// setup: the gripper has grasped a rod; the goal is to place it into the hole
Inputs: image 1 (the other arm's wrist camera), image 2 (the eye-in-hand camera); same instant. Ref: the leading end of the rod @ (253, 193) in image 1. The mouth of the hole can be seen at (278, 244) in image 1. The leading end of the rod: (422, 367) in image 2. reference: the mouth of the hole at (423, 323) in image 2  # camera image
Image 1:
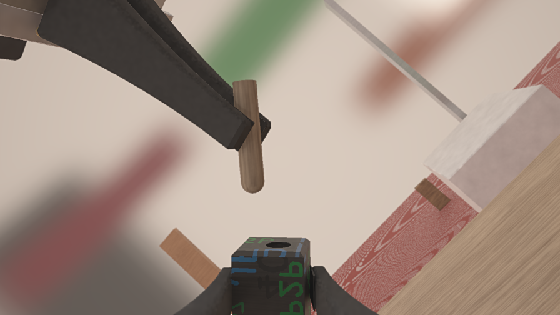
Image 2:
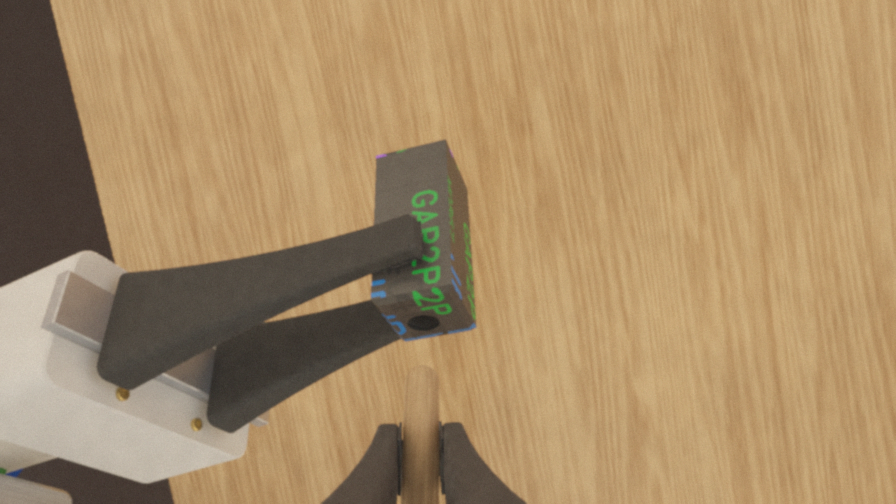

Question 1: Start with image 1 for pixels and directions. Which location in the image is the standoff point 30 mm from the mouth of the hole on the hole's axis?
(277, 168)

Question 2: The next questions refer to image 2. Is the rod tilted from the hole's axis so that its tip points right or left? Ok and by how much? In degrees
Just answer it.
2° right

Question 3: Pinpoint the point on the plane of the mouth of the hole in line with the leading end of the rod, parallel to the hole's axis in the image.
(421, 305)

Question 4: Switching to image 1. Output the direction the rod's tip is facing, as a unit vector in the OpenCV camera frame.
[0.08, 1.00, 0.04]

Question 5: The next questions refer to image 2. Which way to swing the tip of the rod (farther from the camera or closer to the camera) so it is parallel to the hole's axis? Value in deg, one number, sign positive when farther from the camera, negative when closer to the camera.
-3

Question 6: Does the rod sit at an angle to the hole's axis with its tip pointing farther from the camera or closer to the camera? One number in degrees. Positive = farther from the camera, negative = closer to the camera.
3

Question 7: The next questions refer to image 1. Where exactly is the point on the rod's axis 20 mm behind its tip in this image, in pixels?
(249, 143)

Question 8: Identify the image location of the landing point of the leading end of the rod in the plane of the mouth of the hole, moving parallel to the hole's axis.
(254, 242)

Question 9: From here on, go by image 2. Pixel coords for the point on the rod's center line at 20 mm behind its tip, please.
(421, 435)

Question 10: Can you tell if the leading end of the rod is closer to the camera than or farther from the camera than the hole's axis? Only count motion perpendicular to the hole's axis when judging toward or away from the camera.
Closer

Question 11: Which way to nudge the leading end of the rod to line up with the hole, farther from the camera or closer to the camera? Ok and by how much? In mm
10.6 mm farther

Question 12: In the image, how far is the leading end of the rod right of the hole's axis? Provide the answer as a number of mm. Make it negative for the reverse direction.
-0.5

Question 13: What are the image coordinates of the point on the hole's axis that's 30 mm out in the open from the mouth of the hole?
(424, 416)

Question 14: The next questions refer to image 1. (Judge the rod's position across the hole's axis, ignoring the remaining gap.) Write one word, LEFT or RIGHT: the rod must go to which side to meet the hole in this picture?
RIGHT

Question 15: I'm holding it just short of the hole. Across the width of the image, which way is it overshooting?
To the left.
